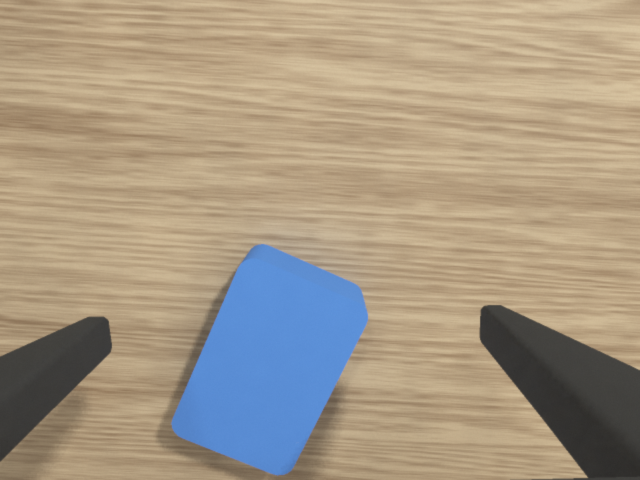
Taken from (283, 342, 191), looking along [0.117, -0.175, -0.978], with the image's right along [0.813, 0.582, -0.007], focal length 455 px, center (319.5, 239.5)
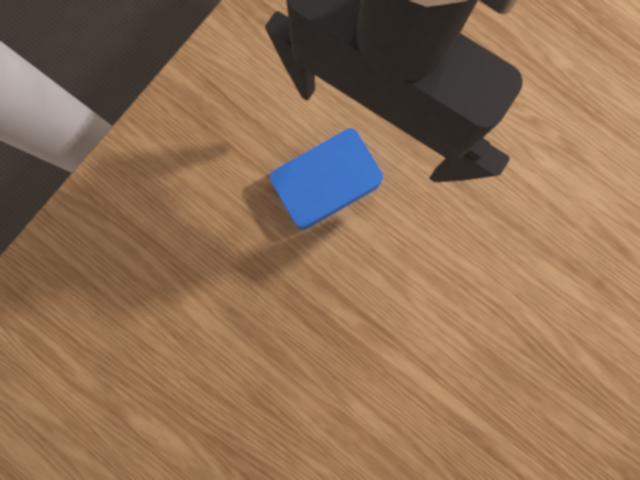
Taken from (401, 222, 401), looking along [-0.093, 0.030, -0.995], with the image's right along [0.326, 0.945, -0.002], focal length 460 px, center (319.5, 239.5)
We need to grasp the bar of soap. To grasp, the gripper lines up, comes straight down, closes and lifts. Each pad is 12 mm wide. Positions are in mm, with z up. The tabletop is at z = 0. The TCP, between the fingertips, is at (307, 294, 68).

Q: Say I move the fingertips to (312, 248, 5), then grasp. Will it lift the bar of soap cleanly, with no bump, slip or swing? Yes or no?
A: Yes

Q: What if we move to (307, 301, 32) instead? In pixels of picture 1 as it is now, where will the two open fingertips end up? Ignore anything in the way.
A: (163, 281) and (457, 272)

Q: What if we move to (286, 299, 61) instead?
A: (68, 275) and (428, 264)
